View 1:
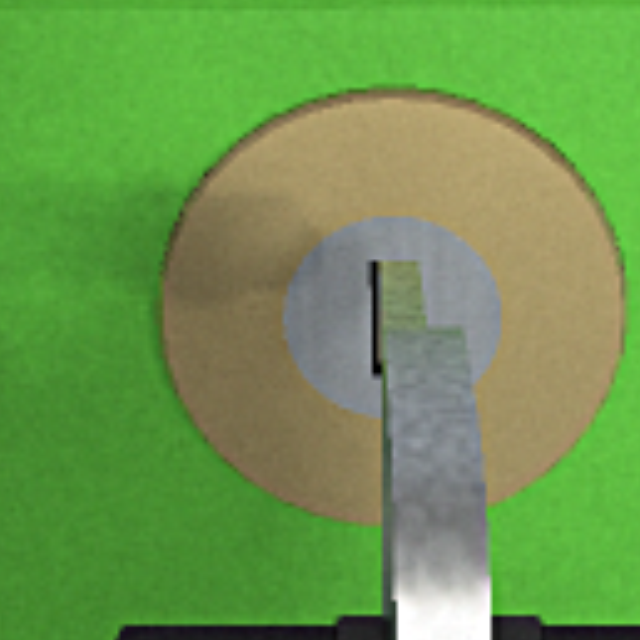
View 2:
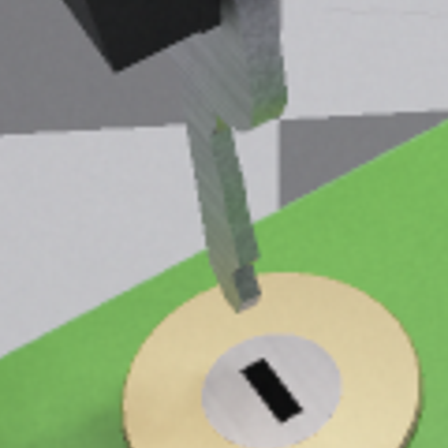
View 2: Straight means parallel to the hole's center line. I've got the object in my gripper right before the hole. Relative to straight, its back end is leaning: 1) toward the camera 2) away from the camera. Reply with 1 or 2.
2
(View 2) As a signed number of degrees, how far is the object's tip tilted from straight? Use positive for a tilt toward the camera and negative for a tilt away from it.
+2°
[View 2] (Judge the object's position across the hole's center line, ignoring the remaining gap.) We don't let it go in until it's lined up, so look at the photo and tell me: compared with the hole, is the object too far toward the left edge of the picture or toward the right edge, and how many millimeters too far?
Toward the left edge, 1.3 mm
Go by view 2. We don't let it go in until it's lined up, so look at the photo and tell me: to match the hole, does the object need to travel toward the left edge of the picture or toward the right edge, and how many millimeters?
Toward the right edge, 1.3 mm
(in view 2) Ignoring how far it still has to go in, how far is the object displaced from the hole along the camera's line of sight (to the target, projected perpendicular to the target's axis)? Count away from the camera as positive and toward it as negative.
+4.1 mm
